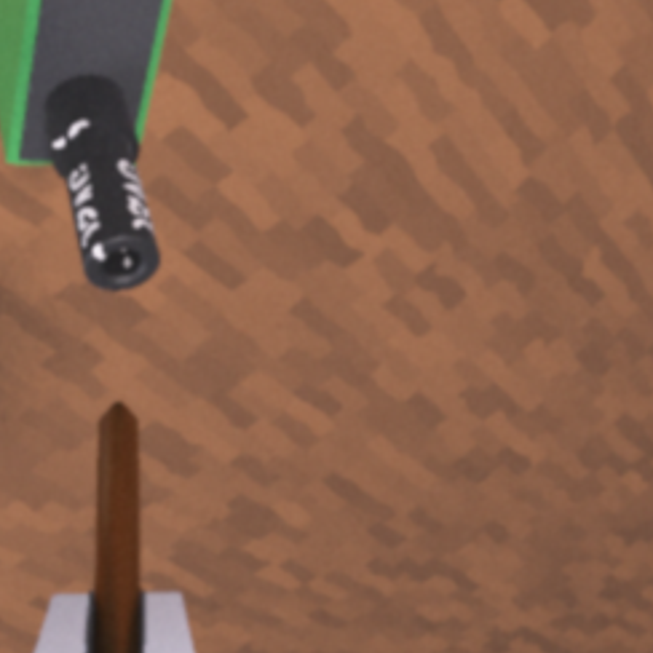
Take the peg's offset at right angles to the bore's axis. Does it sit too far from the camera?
Yes.

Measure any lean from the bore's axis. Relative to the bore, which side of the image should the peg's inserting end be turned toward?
Left

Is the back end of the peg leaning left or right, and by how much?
Left, 9°

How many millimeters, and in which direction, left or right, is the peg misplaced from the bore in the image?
6.2 mm, left

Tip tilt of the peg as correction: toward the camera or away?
As correction, the tip should be tilted 5° toward the camera.
